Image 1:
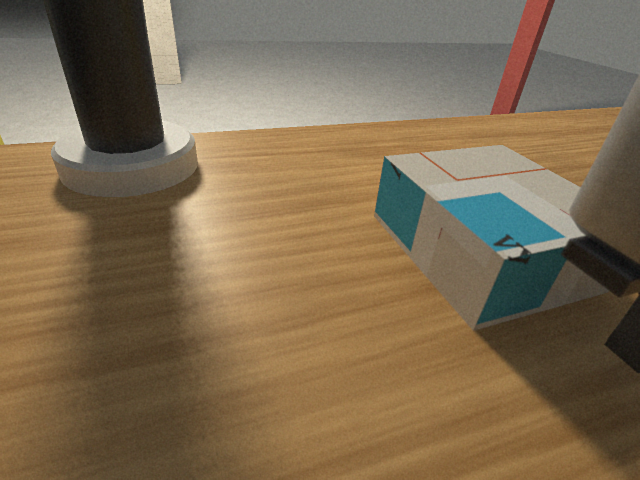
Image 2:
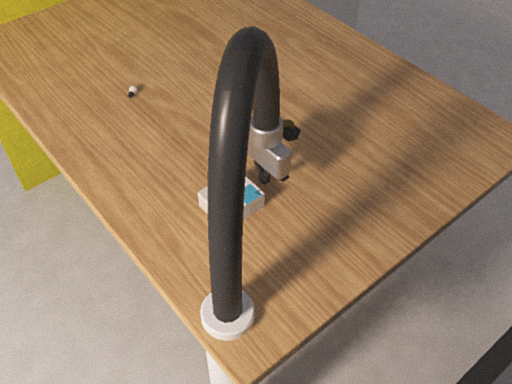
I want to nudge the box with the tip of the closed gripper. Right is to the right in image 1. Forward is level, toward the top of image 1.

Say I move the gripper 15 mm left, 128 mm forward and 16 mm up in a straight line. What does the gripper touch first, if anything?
The box
